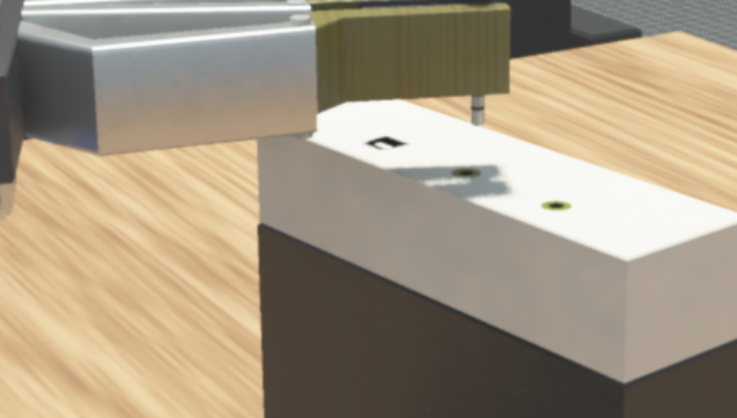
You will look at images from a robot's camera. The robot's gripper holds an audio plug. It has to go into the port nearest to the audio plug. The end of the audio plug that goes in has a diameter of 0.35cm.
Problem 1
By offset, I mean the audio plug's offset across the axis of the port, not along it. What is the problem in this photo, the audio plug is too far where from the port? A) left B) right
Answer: B
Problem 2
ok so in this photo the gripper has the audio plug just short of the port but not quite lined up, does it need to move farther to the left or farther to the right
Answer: farther to the left
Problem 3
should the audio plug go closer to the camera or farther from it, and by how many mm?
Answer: closer to the camera, 1.6 mm
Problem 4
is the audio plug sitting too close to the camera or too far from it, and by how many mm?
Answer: too far from the camera, 1.6 mm
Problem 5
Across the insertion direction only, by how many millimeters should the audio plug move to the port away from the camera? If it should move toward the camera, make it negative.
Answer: -1.6 mm
